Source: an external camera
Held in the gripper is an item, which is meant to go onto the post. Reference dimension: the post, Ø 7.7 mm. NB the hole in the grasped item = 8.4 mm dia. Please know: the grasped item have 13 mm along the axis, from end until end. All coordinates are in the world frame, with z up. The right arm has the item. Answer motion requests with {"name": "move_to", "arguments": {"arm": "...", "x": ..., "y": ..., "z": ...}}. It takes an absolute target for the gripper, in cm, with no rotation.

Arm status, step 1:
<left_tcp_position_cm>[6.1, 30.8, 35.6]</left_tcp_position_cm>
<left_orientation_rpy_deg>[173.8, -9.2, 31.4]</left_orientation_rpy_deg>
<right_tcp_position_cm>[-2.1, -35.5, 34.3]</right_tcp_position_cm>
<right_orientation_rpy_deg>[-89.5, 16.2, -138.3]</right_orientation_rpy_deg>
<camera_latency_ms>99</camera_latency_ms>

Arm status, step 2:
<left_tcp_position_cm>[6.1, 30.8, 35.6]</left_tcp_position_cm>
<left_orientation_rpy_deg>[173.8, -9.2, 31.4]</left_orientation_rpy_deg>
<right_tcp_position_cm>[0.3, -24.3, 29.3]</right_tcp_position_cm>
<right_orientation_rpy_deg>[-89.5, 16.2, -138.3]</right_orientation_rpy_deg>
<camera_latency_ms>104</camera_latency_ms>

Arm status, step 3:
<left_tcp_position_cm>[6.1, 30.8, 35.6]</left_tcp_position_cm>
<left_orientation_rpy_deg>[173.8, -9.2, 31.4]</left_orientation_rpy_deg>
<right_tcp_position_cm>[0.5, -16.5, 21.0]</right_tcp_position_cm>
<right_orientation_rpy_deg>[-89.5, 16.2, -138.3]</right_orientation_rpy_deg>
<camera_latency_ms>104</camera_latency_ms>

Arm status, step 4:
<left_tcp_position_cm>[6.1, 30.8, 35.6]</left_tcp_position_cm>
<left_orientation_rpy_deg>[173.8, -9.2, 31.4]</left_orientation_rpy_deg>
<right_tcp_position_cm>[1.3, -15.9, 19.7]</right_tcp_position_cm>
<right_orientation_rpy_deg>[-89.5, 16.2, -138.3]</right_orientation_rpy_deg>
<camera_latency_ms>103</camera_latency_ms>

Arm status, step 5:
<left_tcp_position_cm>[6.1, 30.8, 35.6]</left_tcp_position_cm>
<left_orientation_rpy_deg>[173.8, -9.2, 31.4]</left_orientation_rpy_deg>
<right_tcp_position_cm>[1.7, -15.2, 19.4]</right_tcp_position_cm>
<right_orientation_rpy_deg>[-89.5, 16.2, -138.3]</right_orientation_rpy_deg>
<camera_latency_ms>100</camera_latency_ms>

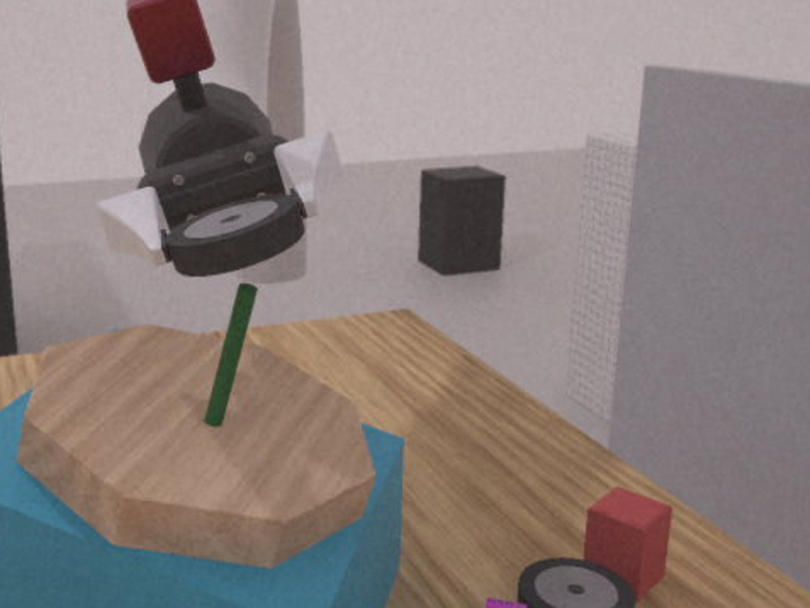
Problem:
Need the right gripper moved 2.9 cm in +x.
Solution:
{"name": "move_to", "arguments": {"arm": "right", "x": 4.6, "y": -15.2, "z": 19.4}}
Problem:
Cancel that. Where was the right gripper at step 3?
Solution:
[0.5, -16.5, 21.0]
